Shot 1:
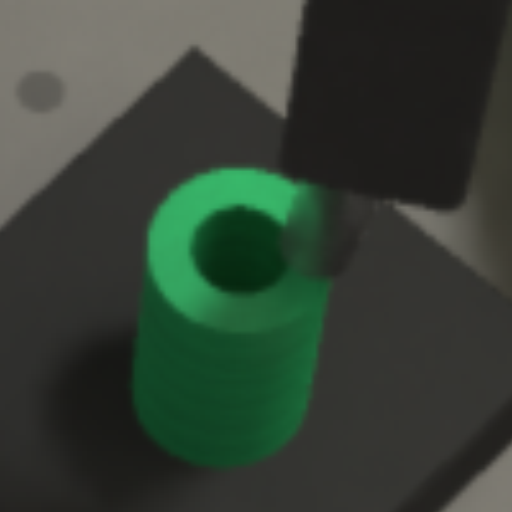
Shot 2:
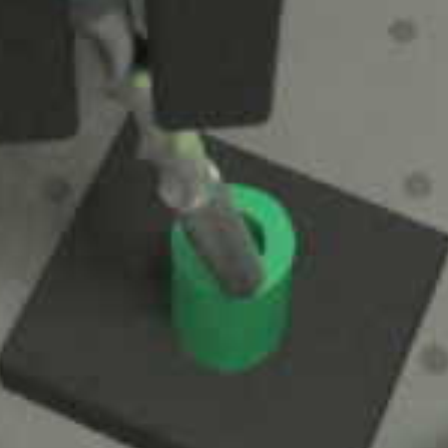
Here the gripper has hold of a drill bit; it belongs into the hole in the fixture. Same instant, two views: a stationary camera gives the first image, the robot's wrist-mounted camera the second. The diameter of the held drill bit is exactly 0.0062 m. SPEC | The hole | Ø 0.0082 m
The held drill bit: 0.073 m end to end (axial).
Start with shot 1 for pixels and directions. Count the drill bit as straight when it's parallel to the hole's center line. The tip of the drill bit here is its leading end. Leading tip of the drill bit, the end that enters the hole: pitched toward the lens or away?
Away

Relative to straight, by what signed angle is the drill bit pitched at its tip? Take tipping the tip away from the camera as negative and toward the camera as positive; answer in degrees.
-12°

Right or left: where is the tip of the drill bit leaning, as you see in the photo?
left

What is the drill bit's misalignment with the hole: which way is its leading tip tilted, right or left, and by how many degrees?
Left, 3 degrees

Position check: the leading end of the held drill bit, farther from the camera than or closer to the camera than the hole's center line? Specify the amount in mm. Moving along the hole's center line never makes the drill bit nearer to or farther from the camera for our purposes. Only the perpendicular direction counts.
0 mm

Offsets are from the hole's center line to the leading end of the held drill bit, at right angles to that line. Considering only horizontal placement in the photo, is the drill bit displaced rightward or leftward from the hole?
It's displaced rightward.

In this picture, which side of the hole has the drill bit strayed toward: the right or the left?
It has strayed toward the right.
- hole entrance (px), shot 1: (240, 250)
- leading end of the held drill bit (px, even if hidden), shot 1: (317, 244)
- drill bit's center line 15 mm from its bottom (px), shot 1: (339, 192)
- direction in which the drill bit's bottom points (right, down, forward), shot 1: [0.03, 0.22, 0.98]
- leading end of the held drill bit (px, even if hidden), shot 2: (241, 275)
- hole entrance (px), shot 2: (233, 240)
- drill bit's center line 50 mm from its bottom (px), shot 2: (152, 116)
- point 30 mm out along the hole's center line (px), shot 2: (240, 126)
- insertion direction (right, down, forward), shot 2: [0.01, 0.54, 0.84]
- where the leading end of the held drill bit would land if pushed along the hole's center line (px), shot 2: (240, 286)
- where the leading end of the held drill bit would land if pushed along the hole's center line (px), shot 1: (314, 263)
